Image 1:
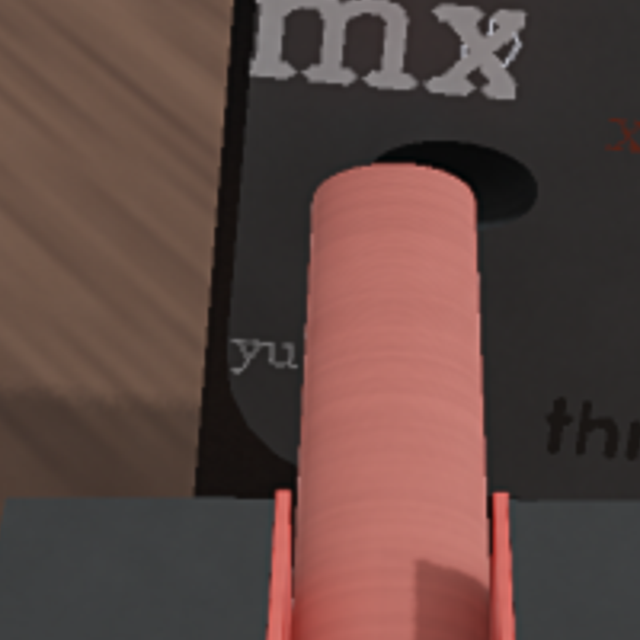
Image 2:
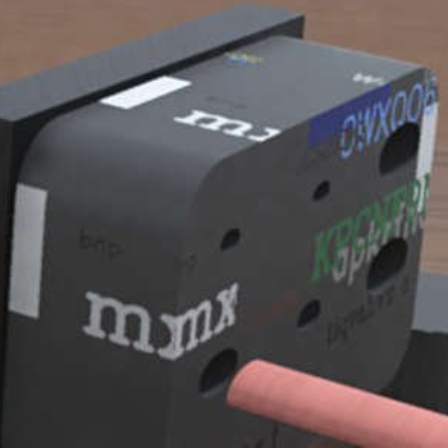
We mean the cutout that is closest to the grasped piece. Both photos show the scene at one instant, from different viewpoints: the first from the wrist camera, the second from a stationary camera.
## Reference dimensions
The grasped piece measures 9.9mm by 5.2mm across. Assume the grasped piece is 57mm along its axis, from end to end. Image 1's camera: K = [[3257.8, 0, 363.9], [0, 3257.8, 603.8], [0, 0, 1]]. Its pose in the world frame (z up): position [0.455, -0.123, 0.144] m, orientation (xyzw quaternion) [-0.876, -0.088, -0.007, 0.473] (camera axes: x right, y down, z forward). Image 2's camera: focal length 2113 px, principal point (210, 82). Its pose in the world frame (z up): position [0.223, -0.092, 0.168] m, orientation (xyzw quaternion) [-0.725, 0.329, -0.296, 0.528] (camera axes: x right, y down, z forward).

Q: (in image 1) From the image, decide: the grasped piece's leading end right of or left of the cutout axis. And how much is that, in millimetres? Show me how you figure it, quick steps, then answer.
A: Tip at (393, 202), cutout at (451, 186)
Gap along the axis ≈ 6.1 mm
Pushed straight in, it lands at (394, 158)
Its miss has a component of 56.9 px left
Scale that way ≈ 15.89 px/mm
Offset = 56.9 / 15.89 = 3.6 mm
Answer: 3.6 mm left
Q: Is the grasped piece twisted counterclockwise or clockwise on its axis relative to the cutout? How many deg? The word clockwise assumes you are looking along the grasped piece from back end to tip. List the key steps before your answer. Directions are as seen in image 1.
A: Across its tip, its midline runs from (314, 202) to (473, 202)
Matched to the cutout, that would run from (314, 195) to (472, 209)
So it's rolled about 6° counterclockwise
Answer: 6° counterclockwise
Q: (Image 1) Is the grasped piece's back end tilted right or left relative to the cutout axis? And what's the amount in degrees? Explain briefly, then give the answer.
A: Tip at (393, 202)
30 mm back along its center line: (392, 455)
If it were straight, that would be at (392, 455)
The difference has a component of 0.0 px right
At about 18.68 px/mm, that's 0.0 / 18.68 = 0.0 mm
Its back end leans asin(0.0 / 30) = 0° that way
Answer: 0°
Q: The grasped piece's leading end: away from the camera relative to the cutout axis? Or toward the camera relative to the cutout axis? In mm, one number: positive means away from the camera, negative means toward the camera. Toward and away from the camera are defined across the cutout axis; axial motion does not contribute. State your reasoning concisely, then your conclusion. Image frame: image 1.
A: Image 1: tip at (393, 202), cutout at (451, 186)
Image 2: tip at (245, 382), cutout at (218, 372)
Let g be the gap along the axis, d the offset away from image 1's camera, and s the offset to the right in image 1
s ≈ -3.6 mm
In image 1 it looks 0.9 mm out along the axis: 0.44 g + 0.9 d + 0.02 s = 0.9
In image 2 it looks 3.8 mm out along the axis: 0.91 g + 0.23 d + 0.36 s = 3.8
Solving: g = 6.1 mm, d = -1.9 mm
Answer: -1.9
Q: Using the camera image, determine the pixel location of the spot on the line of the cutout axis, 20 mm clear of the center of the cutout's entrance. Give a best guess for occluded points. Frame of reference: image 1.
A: (455, 340)
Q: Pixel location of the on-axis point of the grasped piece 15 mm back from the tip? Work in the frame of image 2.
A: (346, 413)
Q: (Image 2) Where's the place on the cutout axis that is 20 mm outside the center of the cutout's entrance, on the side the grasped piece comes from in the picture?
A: (349, 412)
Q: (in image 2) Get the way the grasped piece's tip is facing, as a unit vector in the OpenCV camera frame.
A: [-0.87, -0.20, 0.46]
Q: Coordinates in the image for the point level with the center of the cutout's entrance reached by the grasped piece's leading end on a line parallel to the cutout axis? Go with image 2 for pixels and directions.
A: (205, 370)
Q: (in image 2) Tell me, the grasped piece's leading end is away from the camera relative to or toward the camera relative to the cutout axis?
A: Toward
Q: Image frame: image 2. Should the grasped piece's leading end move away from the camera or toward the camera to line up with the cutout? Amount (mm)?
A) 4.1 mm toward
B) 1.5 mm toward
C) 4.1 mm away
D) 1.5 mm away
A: C
